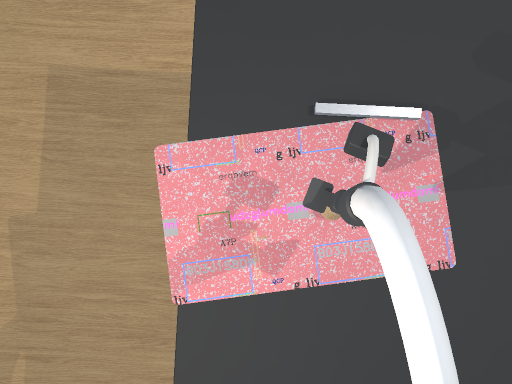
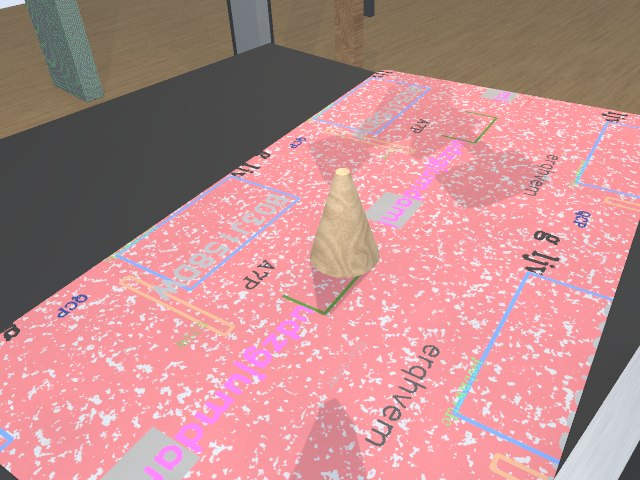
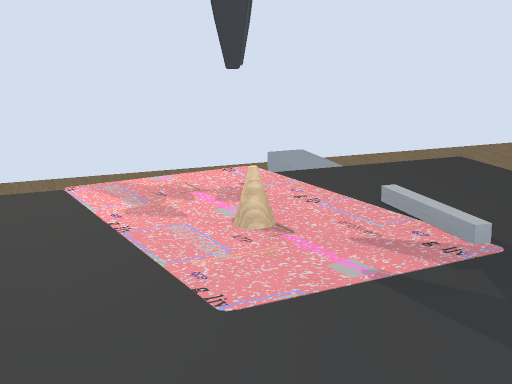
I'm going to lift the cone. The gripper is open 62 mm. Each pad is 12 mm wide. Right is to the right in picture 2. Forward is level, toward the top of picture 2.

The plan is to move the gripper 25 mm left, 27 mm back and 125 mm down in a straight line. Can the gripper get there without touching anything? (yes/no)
no
